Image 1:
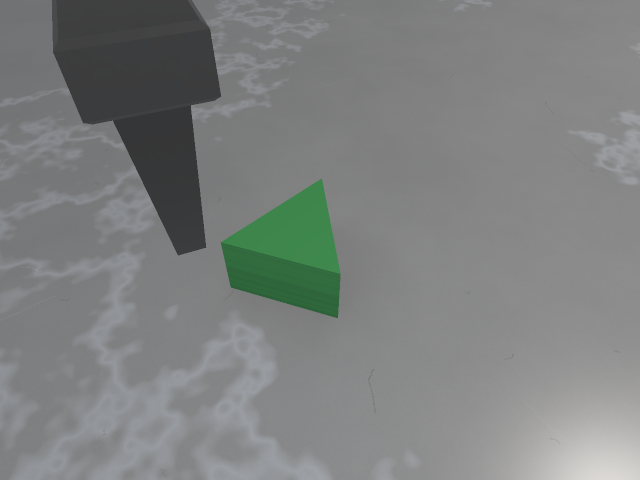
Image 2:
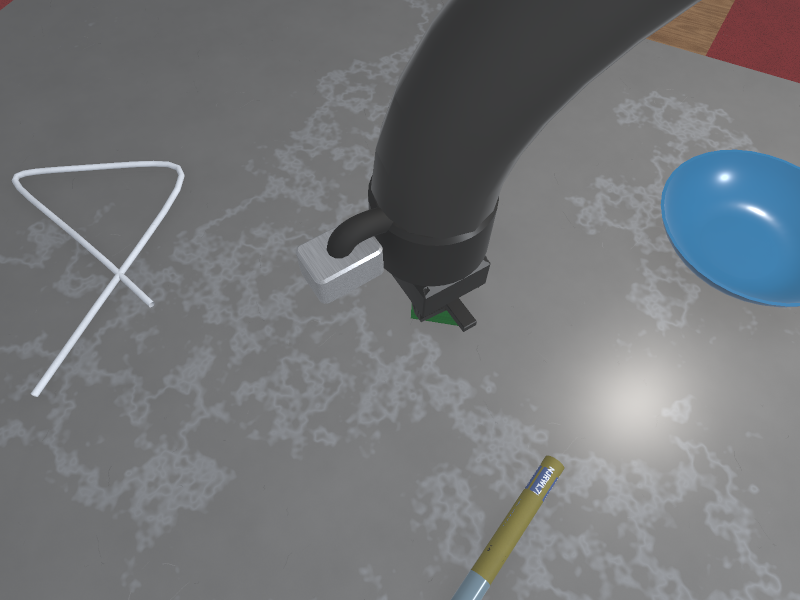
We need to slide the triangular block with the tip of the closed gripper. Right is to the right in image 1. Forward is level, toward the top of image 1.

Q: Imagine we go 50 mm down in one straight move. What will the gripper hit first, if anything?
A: Nothing
